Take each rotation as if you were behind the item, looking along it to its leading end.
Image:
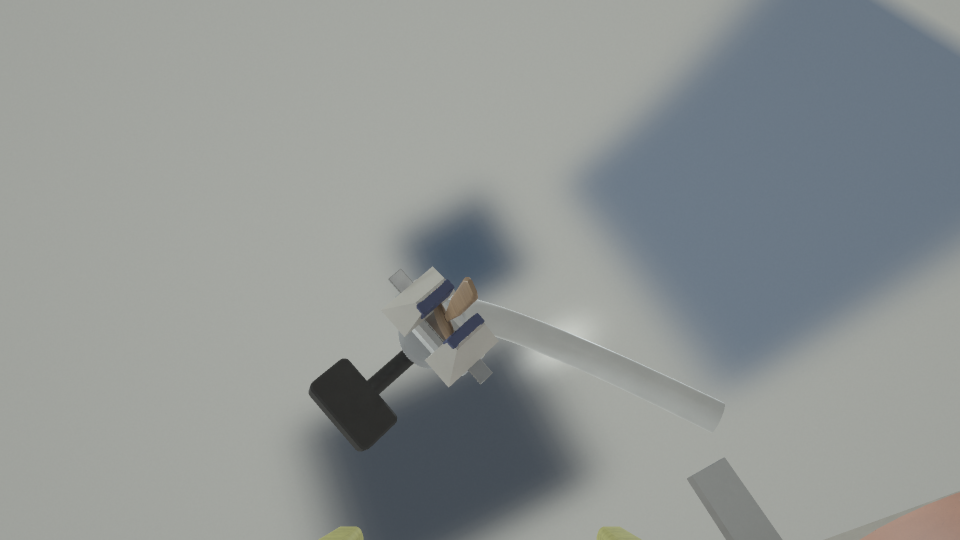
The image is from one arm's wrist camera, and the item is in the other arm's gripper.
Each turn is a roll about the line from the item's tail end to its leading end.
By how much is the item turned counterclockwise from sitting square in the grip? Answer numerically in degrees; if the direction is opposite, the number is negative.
18
